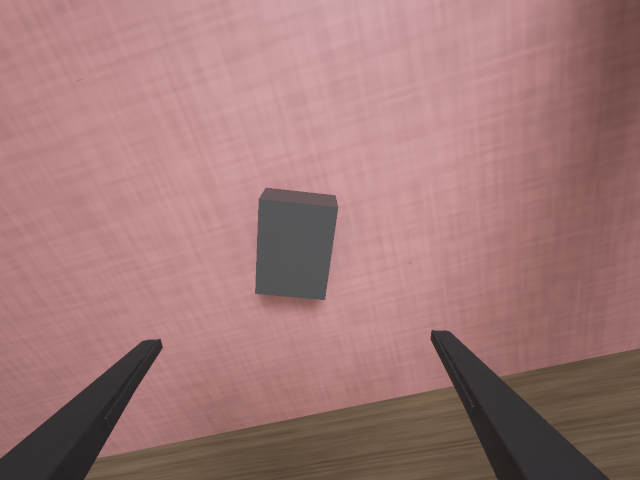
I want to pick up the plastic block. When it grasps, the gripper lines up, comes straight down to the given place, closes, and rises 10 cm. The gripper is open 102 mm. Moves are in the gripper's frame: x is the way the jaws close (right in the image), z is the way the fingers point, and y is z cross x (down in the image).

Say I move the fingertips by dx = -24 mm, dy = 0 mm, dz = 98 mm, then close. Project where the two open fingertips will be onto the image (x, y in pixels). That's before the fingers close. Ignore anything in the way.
(192, 242) and (344, 237)

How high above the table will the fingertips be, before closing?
8 mm

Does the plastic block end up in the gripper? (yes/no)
yes
